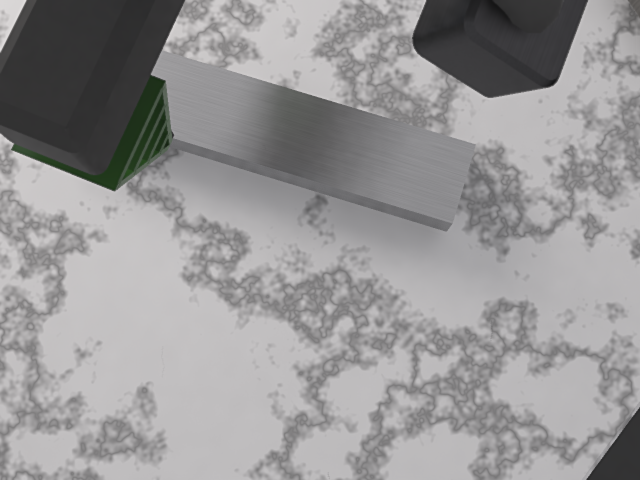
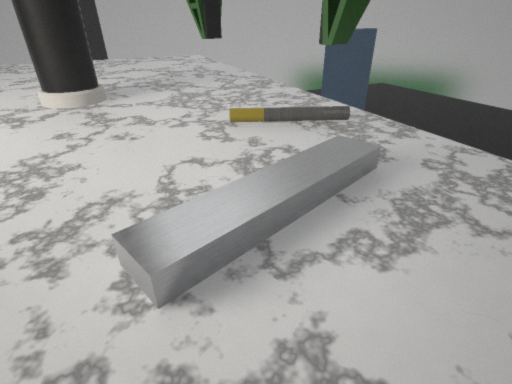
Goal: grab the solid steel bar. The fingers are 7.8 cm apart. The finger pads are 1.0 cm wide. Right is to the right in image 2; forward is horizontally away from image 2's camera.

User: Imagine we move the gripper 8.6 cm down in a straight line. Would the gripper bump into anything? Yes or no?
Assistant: No
